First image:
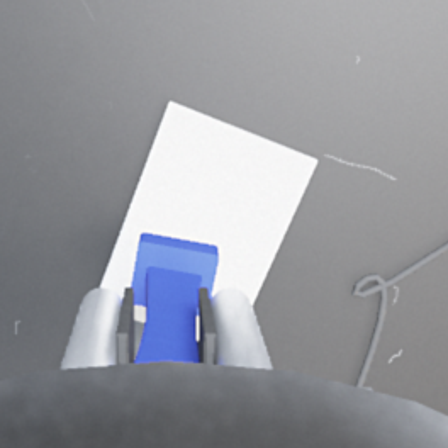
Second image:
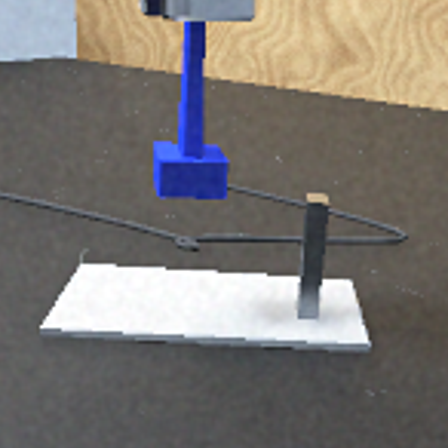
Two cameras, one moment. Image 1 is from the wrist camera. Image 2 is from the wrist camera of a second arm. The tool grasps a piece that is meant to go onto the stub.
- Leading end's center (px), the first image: x=174, y=268
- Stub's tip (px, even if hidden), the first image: x=136, y=377
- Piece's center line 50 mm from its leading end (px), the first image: x=168, y=351
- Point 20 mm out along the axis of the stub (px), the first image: x=130, y=414
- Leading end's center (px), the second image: x=188, y=188
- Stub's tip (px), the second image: x=317, y=198
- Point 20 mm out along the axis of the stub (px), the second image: x=325, y=118
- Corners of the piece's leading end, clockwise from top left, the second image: x=152, y=177, x=216, y=179, x=227, y=199, x=157, y=198
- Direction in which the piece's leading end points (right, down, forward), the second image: [-0.10, 0.94, 0.33]
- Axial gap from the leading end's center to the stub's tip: 0.6 mm
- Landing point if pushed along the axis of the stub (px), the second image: x=188, y=190
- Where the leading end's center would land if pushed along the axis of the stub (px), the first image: x=174, y=267

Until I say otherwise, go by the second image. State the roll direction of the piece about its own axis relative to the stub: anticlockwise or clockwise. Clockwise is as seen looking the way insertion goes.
Anticlockwise

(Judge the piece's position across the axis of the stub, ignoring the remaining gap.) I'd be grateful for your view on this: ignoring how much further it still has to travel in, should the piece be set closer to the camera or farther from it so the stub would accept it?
farther

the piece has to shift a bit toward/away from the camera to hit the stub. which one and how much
away, 1.8 mm

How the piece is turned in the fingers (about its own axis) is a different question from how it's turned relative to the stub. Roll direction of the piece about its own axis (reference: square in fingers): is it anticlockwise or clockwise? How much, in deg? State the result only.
Clockwise, 10.1°
